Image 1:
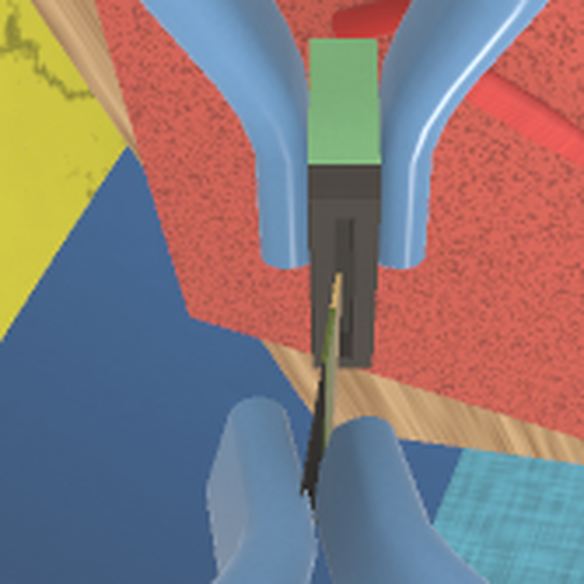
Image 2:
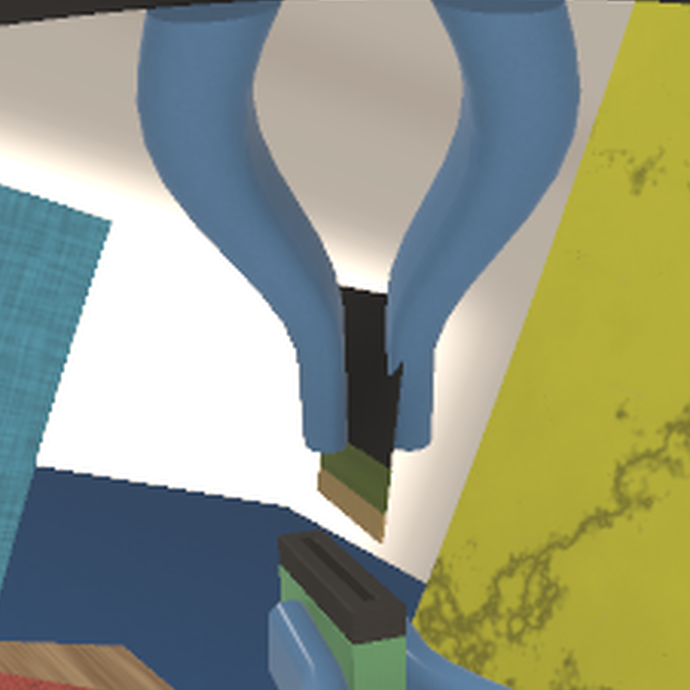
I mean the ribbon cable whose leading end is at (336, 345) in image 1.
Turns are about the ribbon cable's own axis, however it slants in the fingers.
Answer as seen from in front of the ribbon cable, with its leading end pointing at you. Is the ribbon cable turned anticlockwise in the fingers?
No
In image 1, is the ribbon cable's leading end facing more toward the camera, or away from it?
Away
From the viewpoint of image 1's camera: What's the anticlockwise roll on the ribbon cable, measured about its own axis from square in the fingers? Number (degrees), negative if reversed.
+19
